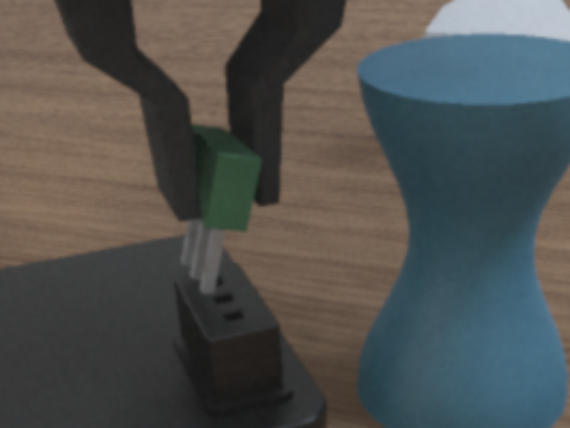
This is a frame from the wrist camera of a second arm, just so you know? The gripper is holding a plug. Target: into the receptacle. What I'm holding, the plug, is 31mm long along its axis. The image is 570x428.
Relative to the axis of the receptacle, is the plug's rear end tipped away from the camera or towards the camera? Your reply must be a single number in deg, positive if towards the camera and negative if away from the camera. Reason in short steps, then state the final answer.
If it were straight, the plug would be seen about 63° from end-on
It's seen about 70° from end-on
Its rear end leans 70 - 63 = 7° away from the camera, so its lower end points towards the camera
=> -7
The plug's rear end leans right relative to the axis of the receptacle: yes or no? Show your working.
Lower end at (196, 277)
30 mm back along its center line: (221, 142)
If it were straight, that would be at (182, 145)
The difference has a component of 39.4 px right
At about 4.9 px/mm, that's 39.4 / 4.9 = 8.0 mm
Its rear end leans asin(8.0 / 30) = 15° that way, so its lower end points left
=> Yes
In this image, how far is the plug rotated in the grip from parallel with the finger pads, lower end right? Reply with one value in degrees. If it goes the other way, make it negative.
-17
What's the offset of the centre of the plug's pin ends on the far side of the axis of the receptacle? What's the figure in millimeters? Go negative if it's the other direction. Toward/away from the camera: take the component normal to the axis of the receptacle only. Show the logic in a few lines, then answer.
Lower end at (196, 277), receptacle at (223, 297)
Gap along the axis ≈ 3.1 mm
Pushed straight in, it lands at (198, 289)
Its miss has a component of 10.2 px away from the camera
Scale that way ≈ 2.17 px/mm
Offset = 10.2 / 2.17 = 4.7 mm
=> 4.7
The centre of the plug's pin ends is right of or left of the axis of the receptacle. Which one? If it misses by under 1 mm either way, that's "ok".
Left
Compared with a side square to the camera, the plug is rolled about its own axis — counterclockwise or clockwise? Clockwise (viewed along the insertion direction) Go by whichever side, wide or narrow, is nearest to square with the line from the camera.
Counterclockwise
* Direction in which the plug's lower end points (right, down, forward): [-0.20, 0.89, 0.41]
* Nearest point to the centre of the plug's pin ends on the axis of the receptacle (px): (222, 284)
